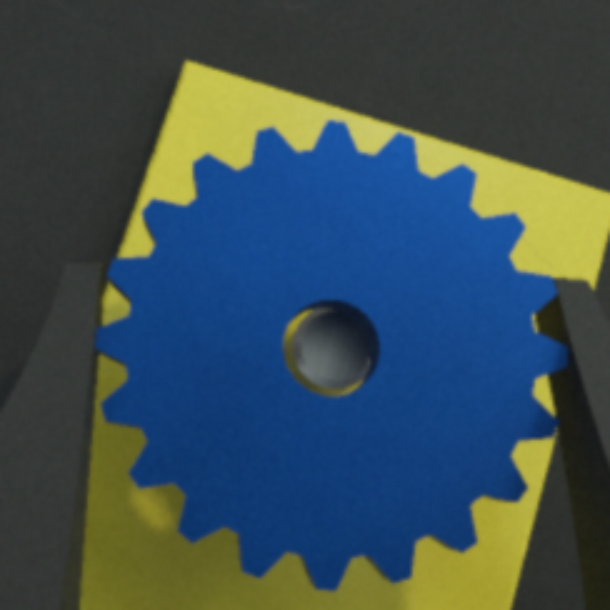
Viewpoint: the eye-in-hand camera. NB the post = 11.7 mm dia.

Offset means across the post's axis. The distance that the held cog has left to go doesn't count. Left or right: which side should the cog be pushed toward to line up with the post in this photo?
right

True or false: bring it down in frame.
False

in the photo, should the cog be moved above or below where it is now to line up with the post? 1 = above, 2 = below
1

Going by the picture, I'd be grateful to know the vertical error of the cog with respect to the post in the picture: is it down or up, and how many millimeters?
Down, 2 mm
